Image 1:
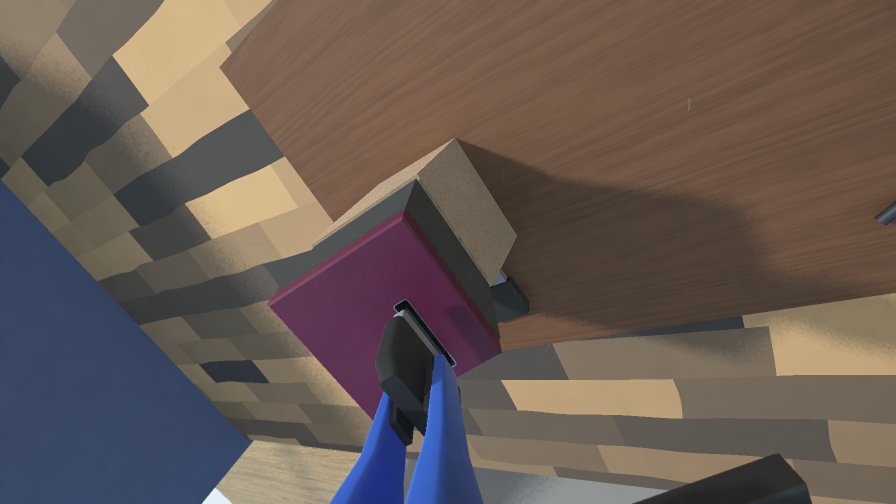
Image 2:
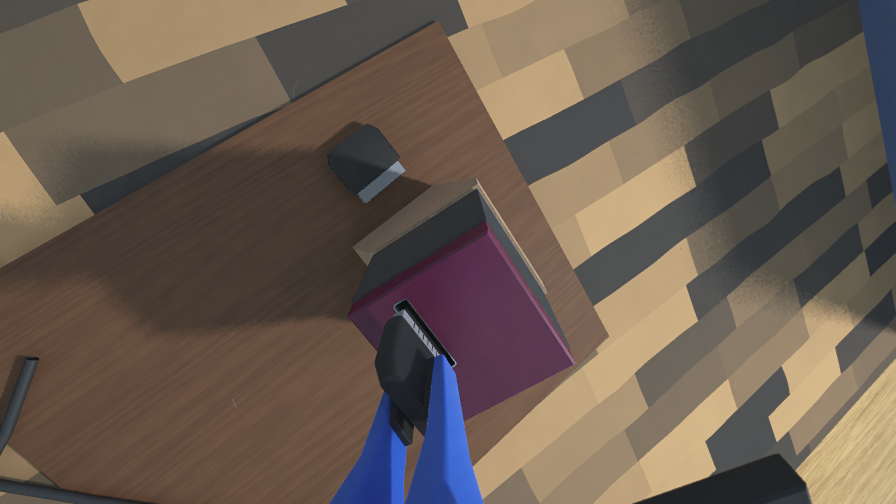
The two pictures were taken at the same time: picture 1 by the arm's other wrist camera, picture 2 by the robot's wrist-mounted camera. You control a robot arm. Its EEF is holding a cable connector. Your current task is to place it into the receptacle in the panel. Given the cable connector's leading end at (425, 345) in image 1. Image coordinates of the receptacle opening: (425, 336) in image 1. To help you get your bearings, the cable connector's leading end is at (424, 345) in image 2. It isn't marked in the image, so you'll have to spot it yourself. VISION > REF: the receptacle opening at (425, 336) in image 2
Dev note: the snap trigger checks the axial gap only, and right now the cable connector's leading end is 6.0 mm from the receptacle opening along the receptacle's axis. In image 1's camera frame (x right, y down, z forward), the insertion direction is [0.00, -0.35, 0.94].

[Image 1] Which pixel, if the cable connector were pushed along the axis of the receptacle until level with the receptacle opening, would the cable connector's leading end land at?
(425, 336)
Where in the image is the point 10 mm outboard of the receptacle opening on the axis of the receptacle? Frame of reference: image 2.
(424, 351)
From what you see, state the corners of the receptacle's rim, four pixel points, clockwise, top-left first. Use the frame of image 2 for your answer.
(393, 306), (405, 299), (456, 363), (444, 370)
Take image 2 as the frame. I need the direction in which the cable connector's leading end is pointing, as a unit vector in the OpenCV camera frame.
[0.00, -0.35, 0.94]
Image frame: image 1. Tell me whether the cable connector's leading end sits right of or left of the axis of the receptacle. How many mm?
0.0 mm
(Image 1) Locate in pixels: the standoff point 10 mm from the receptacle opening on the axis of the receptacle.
(424, 351)
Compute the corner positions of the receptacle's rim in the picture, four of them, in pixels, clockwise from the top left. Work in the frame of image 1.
(393, 306), (406, 299), (456, 364), (444, 370)
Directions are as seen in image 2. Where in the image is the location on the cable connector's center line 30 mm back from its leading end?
(419, 402)
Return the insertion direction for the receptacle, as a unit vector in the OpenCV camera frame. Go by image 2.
[0.00, -0.35, 0.94]
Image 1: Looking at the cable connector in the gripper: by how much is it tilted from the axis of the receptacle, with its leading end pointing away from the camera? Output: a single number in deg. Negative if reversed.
0
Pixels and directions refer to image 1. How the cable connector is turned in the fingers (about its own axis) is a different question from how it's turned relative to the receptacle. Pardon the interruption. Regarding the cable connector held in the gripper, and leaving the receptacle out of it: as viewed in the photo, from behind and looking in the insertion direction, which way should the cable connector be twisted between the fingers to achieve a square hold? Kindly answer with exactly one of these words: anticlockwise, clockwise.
clockwise
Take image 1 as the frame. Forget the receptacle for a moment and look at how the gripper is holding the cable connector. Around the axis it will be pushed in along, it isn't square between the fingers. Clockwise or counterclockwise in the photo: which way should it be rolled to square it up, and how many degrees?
clockwise, 6 degrees
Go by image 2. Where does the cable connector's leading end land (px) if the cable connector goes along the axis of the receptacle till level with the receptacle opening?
(425, 336)
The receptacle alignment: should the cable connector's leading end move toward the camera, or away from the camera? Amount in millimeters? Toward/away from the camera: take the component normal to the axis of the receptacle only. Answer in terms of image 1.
0.0 mm
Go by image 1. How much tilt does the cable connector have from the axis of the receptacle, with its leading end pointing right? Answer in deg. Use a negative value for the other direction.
0
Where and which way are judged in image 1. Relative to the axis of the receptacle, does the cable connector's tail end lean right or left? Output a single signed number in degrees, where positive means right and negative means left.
0
